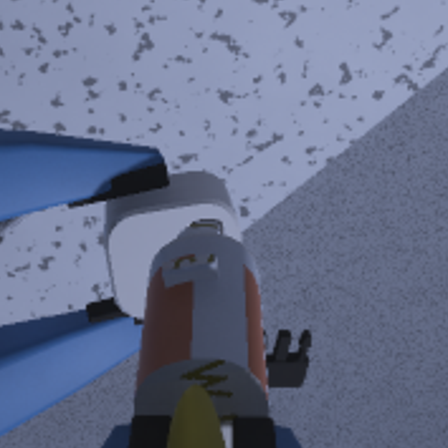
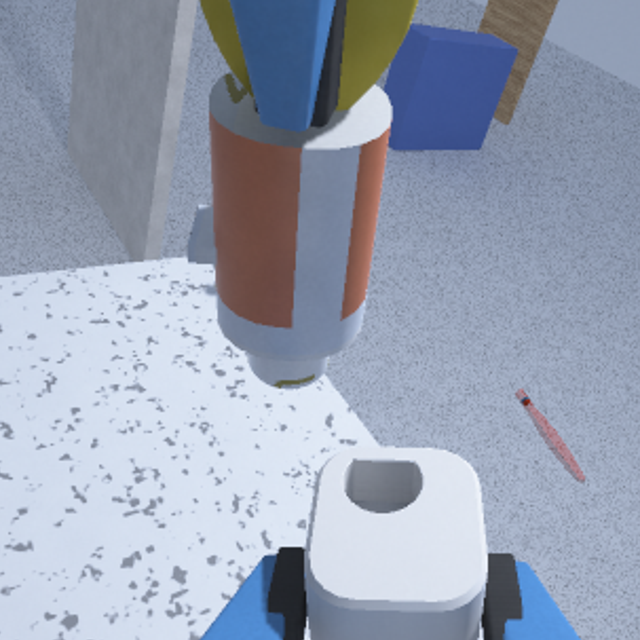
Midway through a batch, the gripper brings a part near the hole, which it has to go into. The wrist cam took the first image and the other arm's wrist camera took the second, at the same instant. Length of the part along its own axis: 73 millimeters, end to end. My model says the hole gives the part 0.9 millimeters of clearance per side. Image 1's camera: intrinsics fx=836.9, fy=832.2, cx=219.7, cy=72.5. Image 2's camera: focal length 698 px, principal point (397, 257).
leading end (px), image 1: (205, 245)
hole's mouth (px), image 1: (206, 245)
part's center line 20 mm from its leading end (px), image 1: (204, 311)
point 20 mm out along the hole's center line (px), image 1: (217, 288)
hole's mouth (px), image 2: (382, 479)
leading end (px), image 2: (289, 359)
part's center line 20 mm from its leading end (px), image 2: (294, 259)
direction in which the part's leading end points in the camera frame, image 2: [-0.13, 0.77, 0.63]
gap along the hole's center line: 27.7 mm
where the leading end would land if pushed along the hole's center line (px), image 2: (299, 484)
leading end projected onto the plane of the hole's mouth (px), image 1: (191, 191)
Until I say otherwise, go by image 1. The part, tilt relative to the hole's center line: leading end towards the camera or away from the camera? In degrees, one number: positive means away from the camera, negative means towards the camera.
-6.1
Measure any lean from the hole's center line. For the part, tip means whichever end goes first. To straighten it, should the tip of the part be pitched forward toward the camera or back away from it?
The tip should be pitched back away from the camera.
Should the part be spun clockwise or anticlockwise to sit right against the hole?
clockwise
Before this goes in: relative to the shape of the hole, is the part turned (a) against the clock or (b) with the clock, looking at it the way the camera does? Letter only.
a
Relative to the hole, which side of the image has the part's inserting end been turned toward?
Right
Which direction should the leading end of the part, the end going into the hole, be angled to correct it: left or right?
left
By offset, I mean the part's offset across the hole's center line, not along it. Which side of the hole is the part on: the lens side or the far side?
the lens side
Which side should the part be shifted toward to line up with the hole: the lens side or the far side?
the far side
